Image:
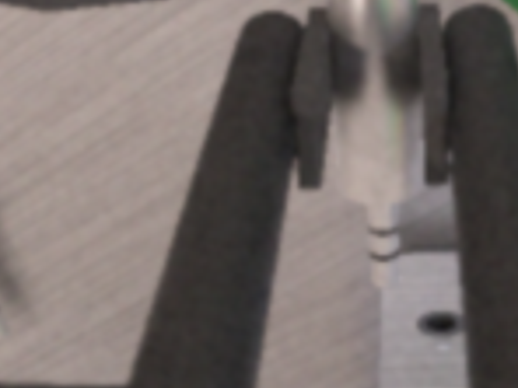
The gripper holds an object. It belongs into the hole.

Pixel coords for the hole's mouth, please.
[441, 324]
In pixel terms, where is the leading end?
[385, 283]
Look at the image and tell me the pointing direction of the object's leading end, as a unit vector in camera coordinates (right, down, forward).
[0.03, 0.94, 0.35]
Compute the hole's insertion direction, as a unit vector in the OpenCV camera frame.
[0.03, 0.95, 0.32]
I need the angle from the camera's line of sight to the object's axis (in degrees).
57
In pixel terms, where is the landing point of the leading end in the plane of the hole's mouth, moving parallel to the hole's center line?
[387, 327]
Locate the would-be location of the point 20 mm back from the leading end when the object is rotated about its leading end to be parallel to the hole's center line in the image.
[379, 136]
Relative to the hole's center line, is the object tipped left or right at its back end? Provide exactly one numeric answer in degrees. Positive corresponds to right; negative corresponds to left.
0
